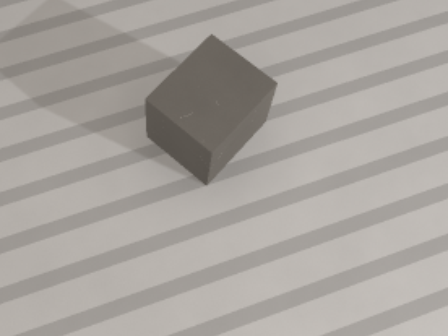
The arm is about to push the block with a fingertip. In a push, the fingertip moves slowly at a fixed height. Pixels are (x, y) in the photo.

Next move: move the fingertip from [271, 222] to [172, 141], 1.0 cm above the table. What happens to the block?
It slides, and turns clockwise by about 50° (seen from above).
